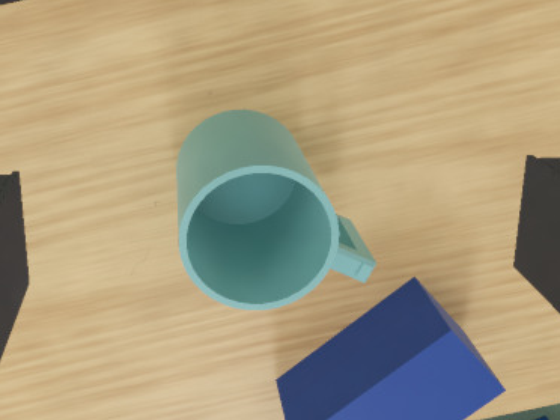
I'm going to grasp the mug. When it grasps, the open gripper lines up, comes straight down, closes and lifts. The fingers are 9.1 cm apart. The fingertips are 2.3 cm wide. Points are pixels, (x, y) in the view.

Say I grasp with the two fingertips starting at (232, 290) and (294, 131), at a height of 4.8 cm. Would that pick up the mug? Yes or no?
Yes
